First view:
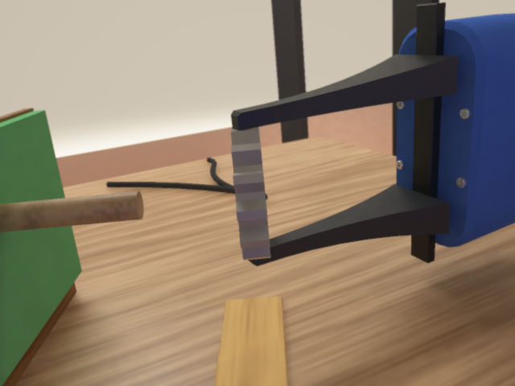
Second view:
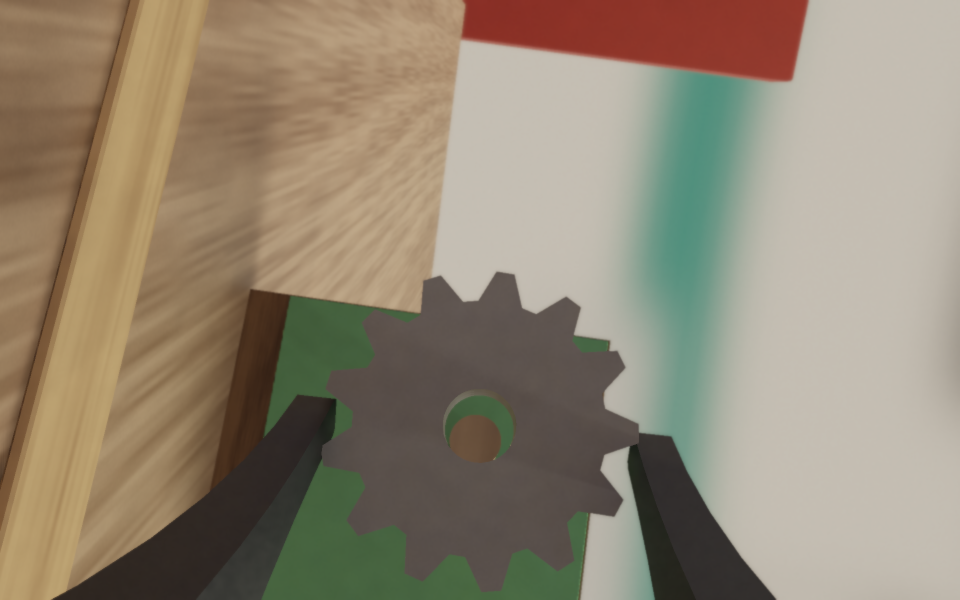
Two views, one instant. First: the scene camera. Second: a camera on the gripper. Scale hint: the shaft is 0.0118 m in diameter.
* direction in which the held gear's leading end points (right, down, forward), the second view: [0.00, 0.20, 0.98]
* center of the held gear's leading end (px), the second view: [479, 429]
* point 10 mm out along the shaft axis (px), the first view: [163, 203]
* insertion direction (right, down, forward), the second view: [0.00, 0.20, 0.98]
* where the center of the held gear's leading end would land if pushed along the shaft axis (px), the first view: [139, 203]
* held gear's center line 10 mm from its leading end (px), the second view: [479, 425]
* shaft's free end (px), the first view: [140, 205]
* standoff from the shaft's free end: 41.0 mm
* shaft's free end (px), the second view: [475, 440]
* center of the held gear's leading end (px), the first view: [238, 194]
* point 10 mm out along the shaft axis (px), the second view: [475, 438]
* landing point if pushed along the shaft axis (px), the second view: [478, 441]
